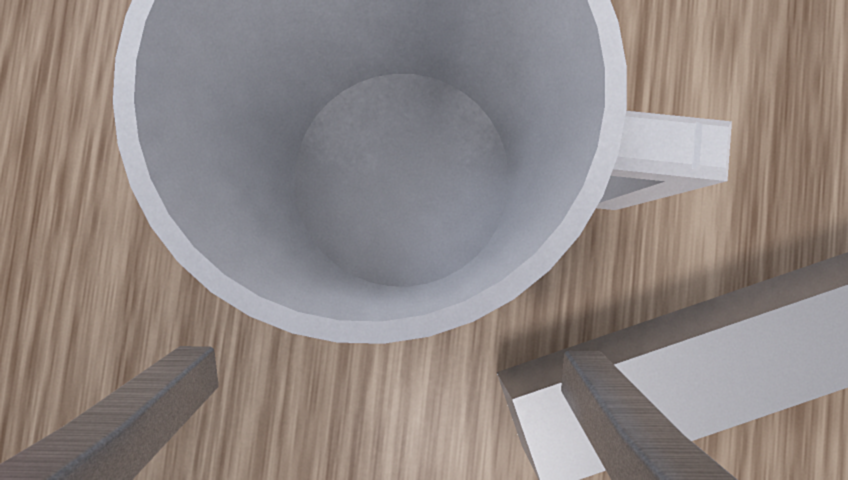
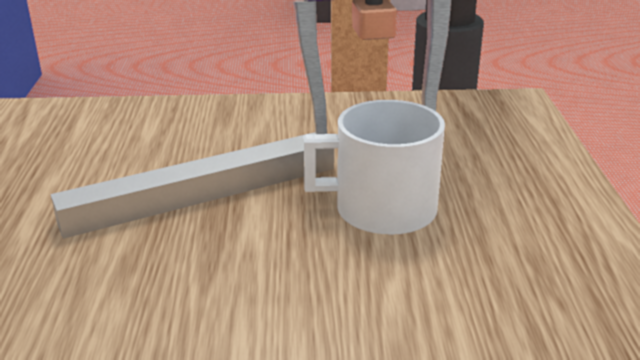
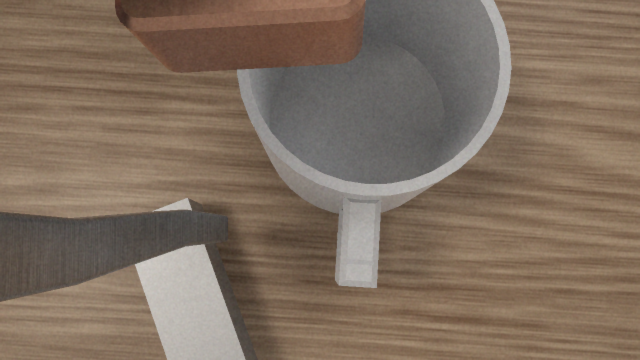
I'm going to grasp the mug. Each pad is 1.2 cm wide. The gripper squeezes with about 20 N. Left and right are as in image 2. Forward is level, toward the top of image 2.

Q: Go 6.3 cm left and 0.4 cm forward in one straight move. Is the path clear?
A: Yes.
